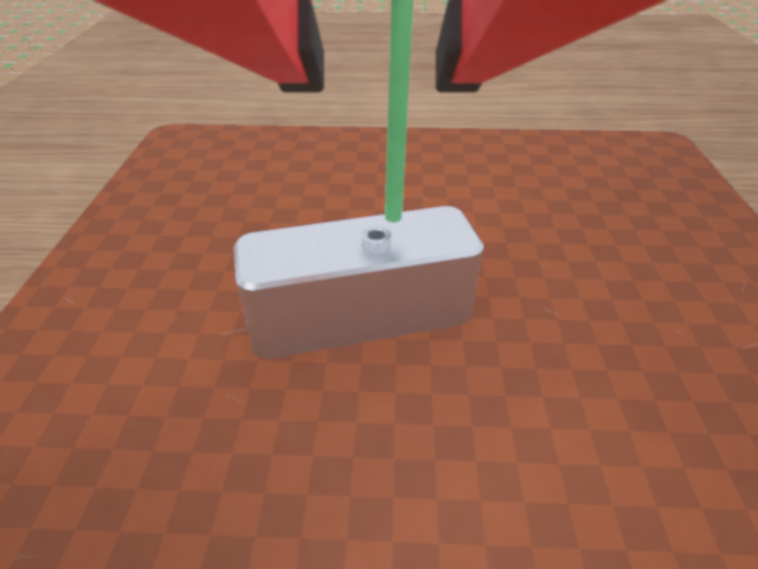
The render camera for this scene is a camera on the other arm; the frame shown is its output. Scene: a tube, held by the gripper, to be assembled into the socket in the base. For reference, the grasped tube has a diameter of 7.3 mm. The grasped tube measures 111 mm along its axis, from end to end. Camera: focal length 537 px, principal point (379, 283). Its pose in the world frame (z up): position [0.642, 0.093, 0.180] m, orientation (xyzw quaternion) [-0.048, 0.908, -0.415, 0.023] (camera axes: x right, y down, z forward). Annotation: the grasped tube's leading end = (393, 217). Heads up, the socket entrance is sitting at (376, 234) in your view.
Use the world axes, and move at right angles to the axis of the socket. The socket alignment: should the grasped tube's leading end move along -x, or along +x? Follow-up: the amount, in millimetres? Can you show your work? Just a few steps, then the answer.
Move right ≈ -7.1 mm, along [-1.00, -0.10, 0.00]
Move to the far side ≈ -5.3 mm, along [0.10, -1.00, 0.00]
x: -7.1 × -1.0 + -5.3 × 0.1 = 6.6 mm
=> +x, 6.6 mm
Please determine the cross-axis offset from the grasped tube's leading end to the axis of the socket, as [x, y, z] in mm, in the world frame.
[6.6, 6.0, 0.0]
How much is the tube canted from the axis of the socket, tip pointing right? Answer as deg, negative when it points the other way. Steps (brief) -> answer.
Tip at (393, 217)
50 mm back along its center line: (398, 100)
If it were straight, that would be at (395, 101)
The difference has a component of 2.7 px right
At about 2.76 px/mm, that's 2.7 / 2.76 = 1.0 mm
Its rear end leans asin(1.0 / 50) = 1° that way, so its tip points left
=> -1
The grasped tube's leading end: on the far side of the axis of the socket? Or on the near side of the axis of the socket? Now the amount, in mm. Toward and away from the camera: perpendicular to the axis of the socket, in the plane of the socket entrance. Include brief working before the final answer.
Tip at (393, 217), socket at (376, 234)
Gap along the axis ≈ 4.7 mm
Pushed straight in, it lands at (393, 227)
Its miss has a component of 7.3 px to the far side
Scale that way ≈ 1.37 px/mm
Offset = 7.3 / 1.37 = 5.3 mm
=> far side, 5.3 mm
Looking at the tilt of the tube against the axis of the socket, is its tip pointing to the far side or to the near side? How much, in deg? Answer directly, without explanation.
near side, 1°
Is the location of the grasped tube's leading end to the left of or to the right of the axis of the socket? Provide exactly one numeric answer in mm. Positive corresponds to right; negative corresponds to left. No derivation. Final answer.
7.1
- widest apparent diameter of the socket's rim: 18 px
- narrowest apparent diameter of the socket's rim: 11 px
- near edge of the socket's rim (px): (376, 239)
